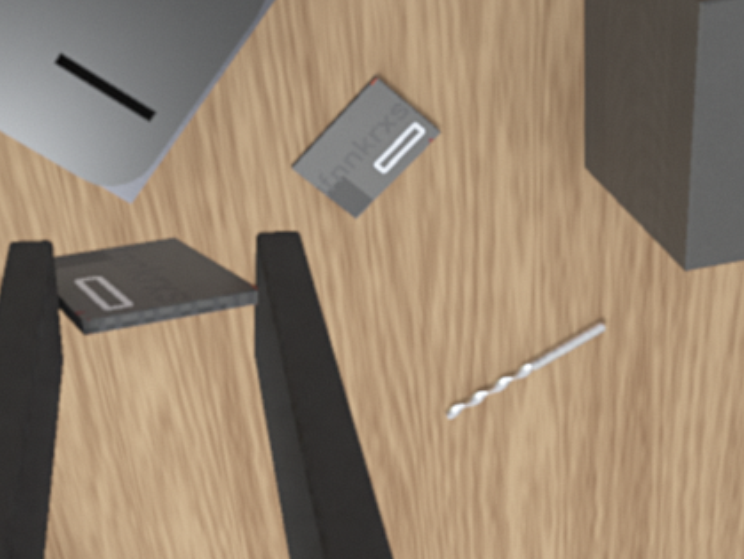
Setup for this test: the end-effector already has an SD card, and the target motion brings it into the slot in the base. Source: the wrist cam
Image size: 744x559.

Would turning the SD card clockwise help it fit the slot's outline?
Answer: Yes.
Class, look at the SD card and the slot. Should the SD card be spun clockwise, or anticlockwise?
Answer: clockwise
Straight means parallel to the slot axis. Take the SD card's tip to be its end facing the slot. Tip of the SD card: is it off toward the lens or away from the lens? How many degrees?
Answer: Away from the lens, 14°
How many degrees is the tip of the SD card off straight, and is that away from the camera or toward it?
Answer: 14°, away from the camera
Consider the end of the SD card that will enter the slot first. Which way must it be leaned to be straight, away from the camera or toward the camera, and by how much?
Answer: Toward the camera, 14°
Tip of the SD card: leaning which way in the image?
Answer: Left
